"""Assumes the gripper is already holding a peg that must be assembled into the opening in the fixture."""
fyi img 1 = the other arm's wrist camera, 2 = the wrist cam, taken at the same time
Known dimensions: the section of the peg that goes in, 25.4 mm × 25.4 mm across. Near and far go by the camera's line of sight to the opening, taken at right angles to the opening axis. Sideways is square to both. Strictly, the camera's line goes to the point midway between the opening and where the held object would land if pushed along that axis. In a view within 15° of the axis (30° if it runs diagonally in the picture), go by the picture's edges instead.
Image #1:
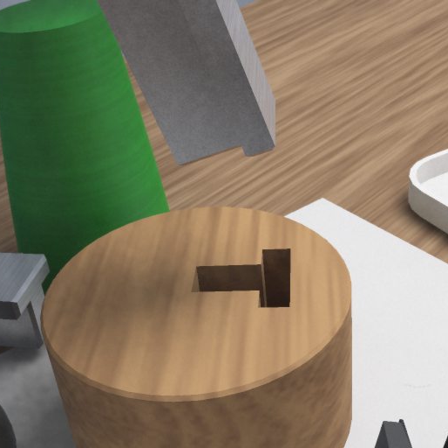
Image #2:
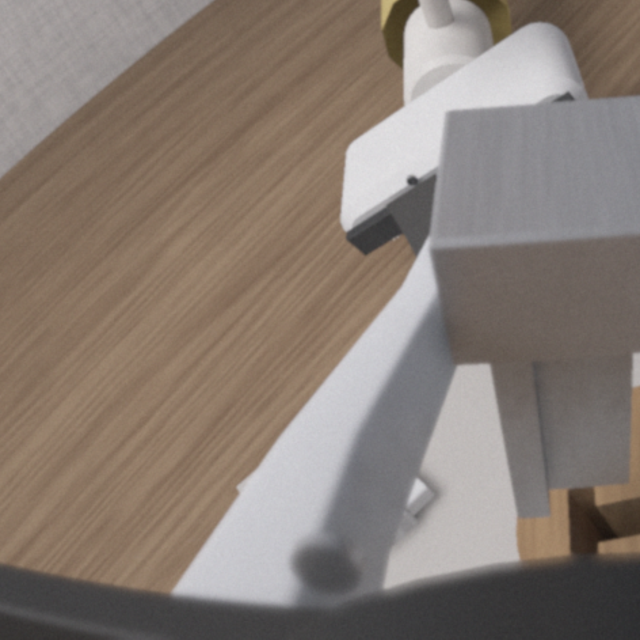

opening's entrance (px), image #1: [241, 277]
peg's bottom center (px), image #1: [228, 142]
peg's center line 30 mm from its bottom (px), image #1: [179, 32]
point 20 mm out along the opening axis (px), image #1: [235, 214]
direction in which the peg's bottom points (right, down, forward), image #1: [0.38, 0.78, 0.50]
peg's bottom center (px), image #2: [572, 471]
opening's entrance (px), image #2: [614, 520]
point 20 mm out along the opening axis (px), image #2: [592, 489]
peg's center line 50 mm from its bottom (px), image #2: [562, 331]
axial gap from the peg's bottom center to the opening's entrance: 38.1 mm
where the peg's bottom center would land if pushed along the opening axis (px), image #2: [617, 534]
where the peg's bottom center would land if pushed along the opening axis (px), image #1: [241, 268]

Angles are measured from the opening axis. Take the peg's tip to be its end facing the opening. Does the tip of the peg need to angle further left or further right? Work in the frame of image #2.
Further right

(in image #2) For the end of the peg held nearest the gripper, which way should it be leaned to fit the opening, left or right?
left

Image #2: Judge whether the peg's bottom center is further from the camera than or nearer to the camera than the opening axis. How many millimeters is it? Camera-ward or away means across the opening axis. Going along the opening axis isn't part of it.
nearer, 4.0 mm
